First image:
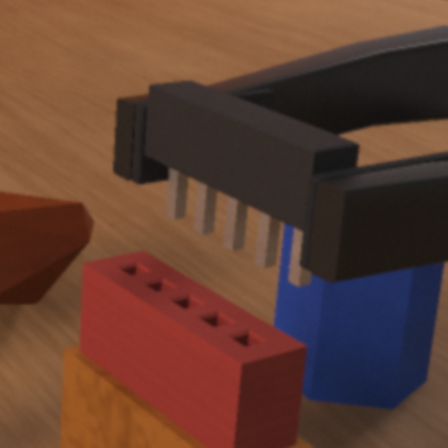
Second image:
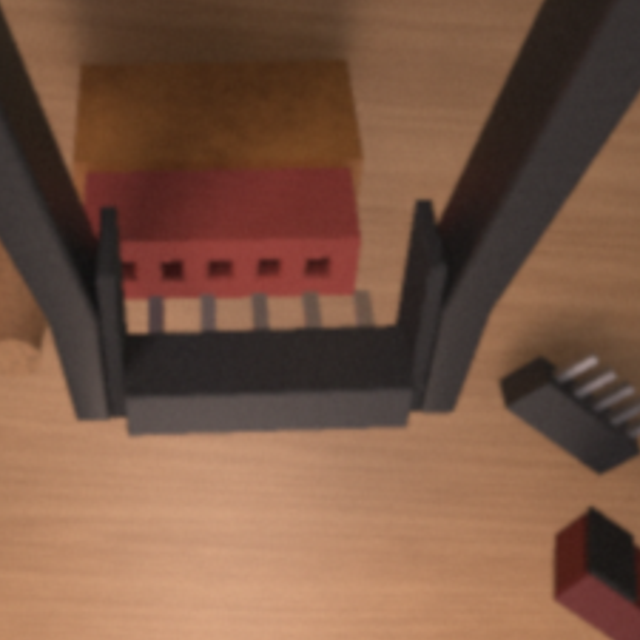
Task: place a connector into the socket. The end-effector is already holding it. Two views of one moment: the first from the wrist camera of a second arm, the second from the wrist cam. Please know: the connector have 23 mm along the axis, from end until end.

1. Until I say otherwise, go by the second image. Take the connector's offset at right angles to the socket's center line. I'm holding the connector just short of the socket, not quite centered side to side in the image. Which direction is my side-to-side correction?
Leftward.

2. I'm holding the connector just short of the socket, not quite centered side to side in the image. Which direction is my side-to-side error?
Rightward.

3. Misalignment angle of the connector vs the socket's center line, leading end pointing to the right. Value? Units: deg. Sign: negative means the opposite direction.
-1

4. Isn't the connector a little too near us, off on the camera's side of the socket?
Yes

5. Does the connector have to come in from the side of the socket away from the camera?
No
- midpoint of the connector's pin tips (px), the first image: (233, 247)
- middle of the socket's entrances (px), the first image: (187, 301)
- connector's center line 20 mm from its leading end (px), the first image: (244, 130)
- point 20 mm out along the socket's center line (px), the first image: (195, 189)
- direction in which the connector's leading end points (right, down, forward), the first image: [-0.06, 0.94, 0.33]
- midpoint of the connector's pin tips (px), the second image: (258, 298)
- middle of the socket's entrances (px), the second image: (220, 270)
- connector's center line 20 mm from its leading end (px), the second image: (267, 396)
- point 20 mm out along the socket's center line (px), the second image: (224, 360)
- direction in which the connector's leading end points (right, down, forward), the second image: [-0.03, -0.76, 0.65]
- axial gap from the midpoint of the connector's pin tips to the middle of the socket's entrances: 11.0 mm
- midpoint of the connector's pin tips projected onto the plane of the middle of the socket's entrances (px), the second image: (255, 250)
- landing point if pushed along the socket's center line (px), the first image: (228, 308)
